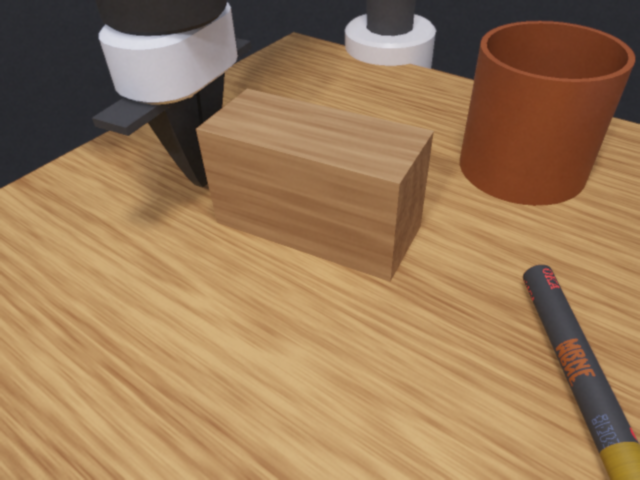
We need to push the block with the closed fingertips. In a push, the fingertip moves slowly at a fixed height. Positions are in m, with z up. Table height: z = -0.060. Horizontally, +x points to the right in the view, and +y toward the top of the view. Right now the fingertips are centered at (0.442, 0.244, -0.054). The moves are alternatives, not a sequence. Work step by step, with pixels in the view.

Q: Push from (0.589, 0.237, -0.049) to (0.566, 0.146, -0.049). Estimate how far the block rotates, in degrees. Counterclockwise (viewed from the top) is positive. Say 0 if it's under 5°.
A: Center of mass: (315, 180)
Path: (418, 177) to (397, 277)
Looking along the push, its line passes 0.058 m left of the center of mass.
Pushing on the left turns it clockwise.
Answer: -49

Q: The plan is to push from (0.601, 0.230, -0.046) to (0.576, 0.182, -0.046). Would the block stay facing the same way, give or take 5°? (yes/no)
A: Center of mass: (315, 180)
Path: (437, 180) to (409, 230)
Looking along the push, its line passes 0.059 m left of the center of mass.
Pushing on the left turns it clockwise.
Answer: no

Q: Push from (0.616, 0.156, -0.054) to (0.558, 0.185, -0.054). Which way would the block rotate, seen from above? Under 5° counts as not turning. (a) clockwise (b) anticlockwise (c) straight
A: Center of mass: (315, 180)
Path: (483, 269) to (377, 236)
The line of the push goes through the center of mass.
That leaves almost no lever to turn it.
Answer: c

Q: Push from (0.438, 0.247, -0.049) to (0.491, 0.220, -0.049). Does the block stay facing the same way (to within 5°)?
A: Center of mass: (315, 180)
Path: (197, 174) to (271, 197)
Looking along the push, its line passes 0.001 m left of the center of mass.
That leaves almost no lever to turn it.
Answer: Yes.

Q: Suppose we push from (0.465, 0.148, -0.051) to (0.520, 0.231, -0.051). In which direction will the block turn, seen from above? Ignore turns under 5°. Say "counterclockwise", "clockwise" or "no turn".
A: Center of mass: (315, 180)
Path: (216, 281) to (315, 188)
Looking along the push, its line passes 0.016 m left of the center of mass.
Pushing on the left turns it clockwise.
Answer: clockwise
